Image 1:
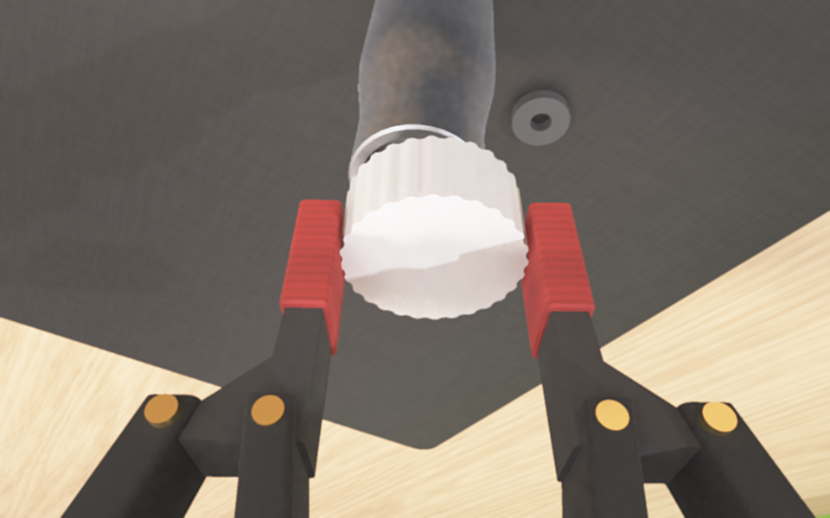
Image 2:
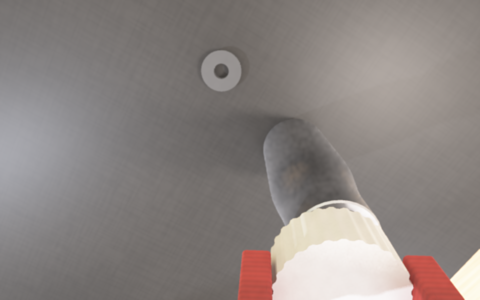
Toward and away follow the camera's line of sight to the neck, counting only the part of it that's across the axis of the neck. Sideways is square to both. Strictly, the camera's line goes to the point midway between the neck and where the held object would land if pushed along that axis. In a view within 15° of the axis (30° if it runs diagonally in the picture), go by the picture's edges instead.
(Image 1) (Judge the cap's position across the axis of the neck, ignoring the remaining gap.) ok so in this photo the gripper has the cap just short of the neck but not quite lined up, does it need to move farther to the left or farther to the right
farther to the left
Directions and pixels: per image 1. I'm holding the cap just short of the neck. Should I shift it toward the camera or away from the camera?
I should shift it away from the camera.
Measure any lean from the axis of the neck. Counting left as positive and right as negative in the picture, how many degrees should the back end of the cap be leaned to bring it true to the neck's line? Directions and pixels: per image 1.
3°
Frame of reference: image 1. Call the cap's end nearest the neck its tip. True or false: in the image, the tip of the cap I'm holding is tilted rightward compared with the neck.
False
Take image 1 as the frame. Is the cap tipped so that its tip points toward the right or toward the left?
Its tip points toward the left.
